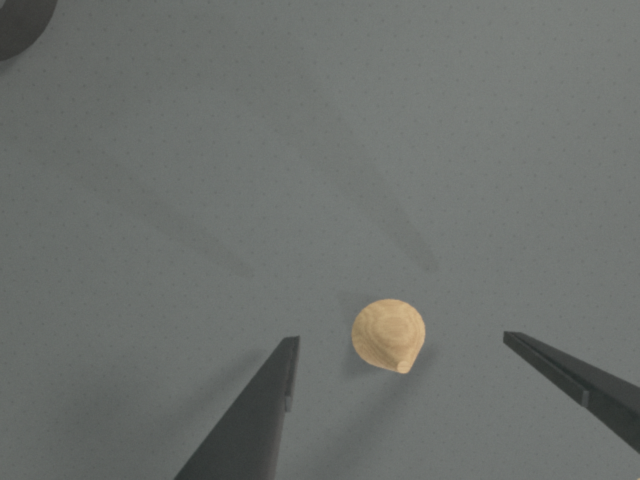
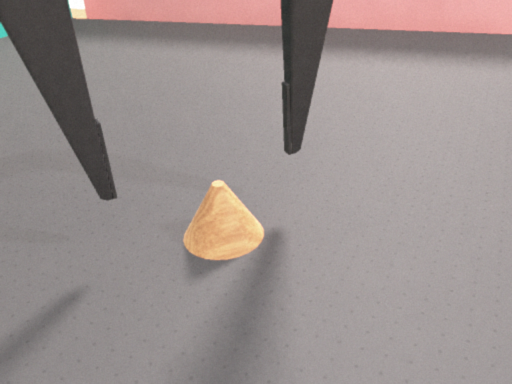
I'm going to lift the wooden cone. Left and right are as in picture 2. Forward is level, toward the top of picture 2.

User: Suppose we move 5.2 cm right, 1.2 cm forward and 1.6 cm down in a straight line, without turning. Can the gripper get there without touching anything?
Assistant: No.
